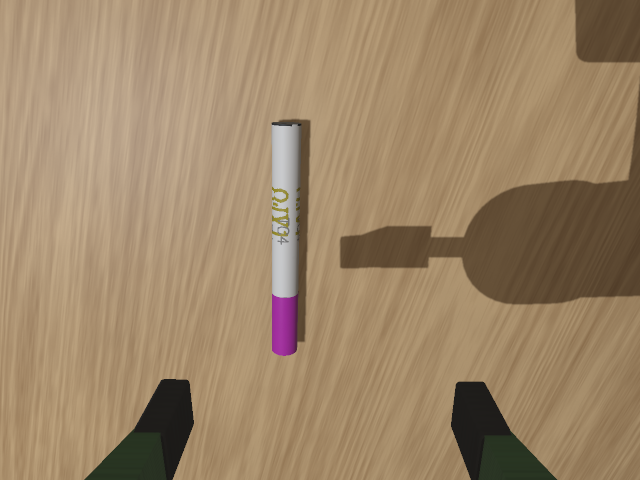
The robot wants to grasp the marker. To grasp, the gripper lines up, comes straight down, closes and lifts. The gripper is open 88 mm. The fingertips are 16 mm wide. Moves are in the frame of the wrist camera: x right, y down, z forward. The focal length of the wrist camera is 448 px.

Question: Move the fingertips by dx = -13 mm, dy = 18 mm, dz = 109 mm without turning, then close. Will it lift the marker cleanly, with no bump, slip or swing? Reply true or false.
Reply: false

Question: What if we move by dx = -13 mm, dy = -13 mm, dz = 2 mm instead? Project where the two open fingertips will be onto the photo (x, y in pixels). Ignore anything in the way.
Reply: (157, 361) and (413, 363)

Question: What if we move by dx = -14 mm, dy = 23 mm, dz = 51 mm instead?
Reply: (192, 413) and (387, 414)
